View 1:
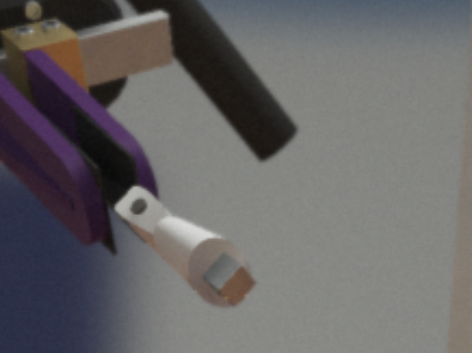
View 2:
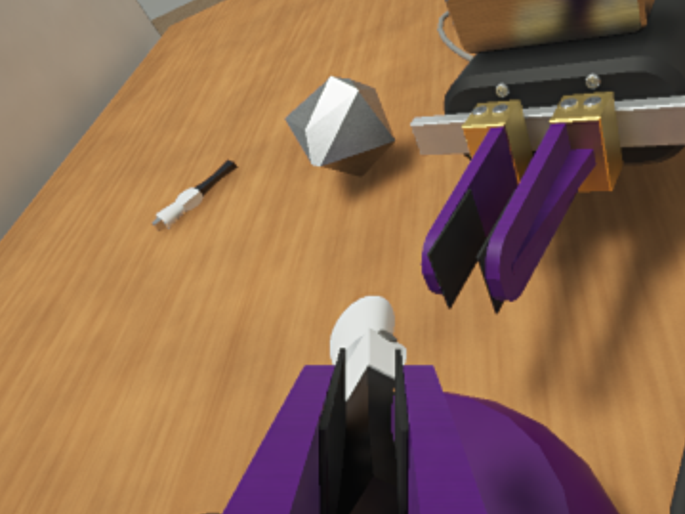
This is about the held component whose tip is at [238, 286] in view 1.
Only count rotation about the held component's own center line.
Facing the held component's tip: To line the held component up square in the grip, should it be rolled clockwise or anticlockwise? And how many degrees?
clockwise, 29 degrees

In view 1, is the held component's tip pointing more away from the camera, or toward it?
toward

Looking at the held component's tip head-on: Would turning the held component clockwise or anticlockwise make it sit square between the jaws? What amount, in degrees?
clockwise, 29 degrees

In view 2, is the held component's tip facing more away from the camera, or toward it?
away

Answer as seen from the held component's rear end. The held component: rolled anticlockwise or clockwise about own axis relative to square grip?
clockwise

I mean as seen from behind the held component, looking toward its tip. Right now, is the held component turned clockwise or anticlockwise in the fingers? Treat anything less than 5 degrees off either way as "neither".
clockwise
